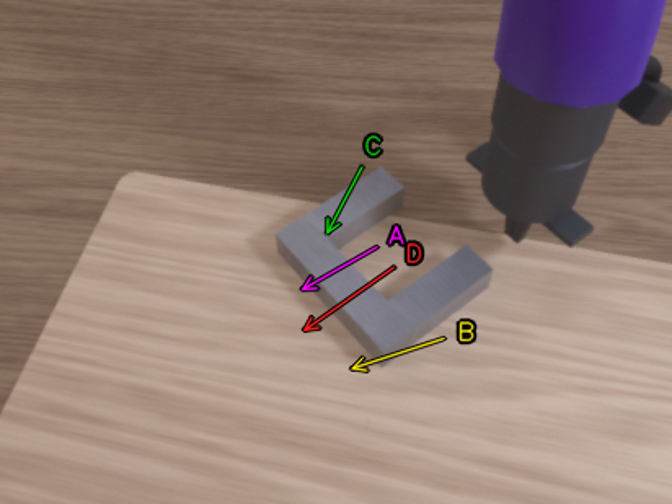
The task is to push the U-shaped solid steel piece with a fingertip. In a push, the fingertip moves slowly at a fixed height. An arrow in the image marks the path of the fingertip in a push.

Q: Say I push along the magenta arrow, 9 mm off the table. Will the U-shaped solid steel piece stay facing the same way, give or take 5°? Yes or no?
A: No
